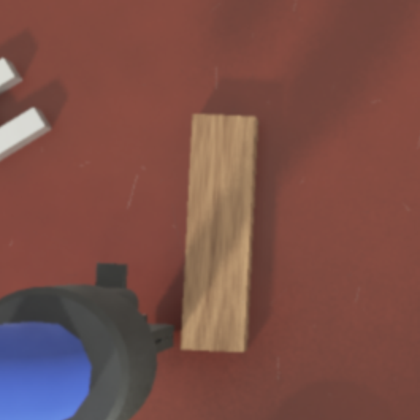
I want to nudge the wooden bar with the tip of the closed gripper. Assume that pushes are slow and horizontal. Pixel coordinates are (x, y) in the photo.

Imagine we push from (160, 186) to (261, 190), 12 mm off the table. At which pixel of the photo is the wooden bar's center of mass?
(220, 233)

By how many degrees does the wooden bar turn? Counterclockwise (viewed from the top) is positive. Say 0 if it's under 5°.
-37
